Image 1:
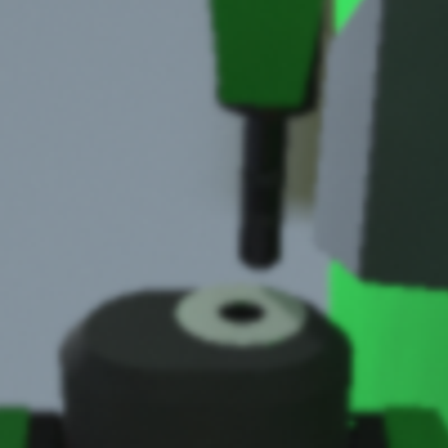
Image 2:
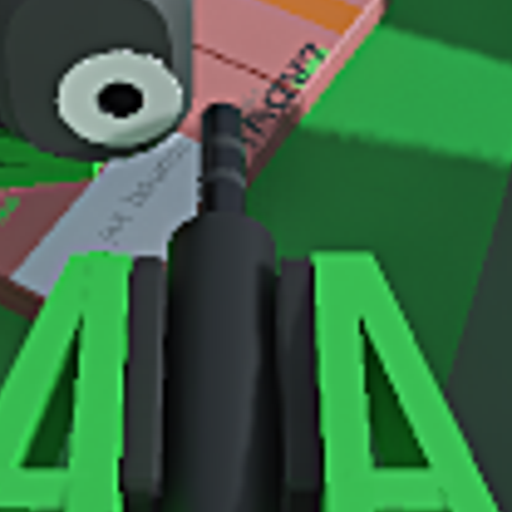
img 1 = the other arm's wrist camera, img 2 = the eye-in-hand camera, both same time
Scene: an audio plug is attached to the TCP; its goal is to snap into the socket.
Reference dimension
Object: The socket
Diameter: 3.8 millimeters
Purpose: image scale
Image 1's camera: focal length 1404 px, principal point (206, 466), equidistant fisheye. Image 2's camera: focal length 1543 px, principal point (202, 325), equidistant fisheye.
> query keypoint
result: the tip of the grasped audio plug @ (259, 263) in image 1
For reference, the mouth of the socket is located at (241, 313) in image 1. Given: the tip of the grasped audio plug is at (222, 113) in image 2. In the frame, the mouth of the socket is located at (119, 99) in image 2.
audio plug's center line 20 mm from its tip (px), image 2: (221, 312)

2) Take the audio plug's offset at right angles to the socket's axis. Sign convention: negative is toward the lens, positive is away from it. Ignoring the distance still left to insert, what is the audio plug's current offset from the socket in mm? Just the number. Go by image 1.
8.0

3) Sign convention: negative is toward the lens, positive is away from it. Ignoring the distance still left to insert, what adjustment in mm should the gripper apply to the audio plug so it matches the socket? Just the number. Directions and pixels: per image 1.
-8.0
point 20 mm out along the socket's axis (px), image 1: (244, 56)
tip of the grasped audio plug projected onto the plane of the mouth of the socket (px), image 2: (222, 111)

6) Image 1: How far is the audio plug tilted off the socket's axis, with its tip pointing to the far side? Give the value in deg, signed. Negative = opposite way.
2.4

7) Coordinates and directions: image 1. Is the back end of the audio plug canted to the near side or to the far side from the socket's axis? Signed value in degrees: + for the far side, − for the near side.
-2.4
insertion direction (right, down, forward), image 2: [-0.03, -0.76, 0.64]
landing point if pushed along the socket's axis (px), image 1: (258, 266)
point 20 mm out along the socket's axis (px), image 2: (118, 293)
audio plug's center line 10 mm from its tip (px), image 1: (264, 149)
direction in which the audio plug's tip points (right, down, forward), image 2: [0.01, -0.78, 0.62]

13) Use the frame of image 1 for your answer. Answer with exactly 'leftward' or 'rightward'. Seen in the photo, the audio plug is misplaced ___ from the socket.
rightward

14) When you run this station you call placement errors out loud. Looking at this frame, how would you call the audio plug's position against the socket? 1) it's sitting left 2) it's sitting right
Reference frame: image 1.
2

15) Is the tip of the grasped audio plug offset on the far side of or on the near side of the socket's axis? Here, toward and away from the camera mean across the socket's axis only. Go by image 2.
far side

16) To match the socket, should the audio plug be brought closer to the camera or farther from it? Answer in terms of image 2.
Closer
